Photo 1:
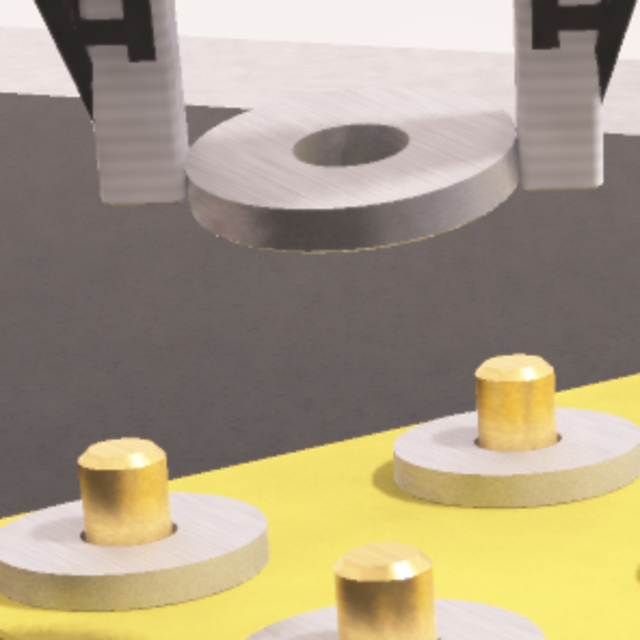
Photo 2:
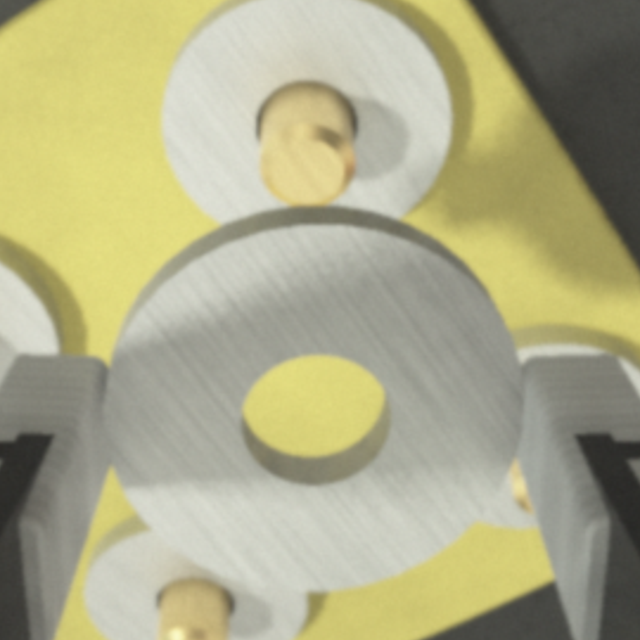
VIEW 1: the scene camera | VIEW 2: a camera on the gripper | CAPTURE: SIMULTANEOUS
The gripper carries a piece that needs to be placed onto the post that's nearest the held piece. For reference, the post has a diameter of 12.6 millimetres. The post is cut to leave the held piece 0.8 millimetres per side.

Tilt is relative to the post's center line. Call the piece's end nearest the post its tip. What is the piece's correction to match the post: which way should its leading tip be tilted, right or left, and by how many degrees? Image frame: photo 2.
Right, 3 degrees

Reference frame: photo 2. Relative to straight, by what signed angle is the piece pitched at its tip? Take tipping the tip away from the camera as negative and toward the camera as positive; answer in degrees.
-11°

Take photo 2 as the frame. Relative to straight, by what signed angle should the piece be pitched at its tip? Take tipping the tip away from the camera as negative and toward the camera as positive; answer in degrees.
+11°

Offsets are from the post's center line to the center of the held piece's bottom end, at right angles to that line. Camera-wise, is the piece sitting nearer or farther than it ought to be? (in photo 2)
nearer

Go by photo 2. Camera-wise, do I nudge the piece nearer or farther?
farther

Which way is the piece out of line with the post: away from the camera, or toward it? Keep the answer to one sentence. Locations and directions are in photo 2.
It is out of line toward the camera.
